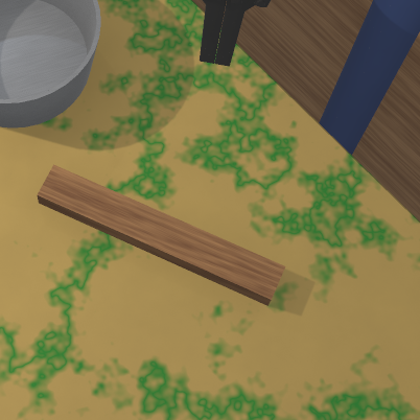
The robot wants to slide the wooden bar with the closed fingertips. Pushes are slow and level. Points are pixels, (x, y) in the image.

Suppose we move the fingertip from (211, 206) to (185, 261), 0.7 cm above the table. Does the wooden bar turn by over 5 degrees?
Yes

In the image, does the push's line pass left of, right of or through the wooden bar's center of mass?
Right of it

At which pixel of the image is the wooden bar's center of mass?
(158, 233)

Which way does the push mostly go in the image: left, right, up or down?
down
